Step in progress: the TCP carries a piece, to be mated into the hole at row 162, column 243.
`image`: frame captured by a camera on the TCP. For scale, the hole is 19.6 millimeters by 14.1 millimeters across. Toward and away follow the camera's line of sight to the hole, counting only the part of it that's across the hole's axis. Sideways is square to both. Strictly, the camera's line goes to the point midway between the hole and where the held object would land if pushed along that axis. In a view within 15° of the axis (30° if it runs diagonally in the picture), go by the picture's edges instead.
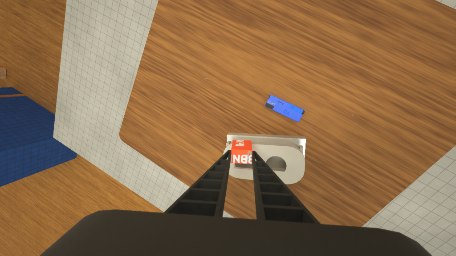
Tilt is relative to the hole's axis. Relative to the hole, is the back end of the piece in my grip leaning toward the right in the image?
Yes

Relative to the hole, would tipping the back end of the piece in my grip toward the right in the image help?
No

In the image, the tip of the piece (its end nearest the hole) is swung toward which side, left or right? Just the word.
left

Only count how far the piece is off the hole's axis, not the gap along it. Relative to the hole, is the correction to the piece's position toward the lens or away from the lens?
Away from the lens

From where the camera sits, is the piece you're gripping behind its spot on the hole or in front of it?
In front

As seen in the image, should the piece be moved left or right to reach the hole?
Right

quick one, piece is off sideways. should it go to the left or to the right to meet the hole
to the right

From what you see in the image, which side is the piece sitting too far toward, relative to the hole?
The left

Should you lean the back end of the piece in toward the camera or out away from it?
away

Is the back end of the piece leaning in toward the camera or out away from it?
toward

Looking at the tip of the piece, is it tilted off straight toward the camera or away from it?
Away
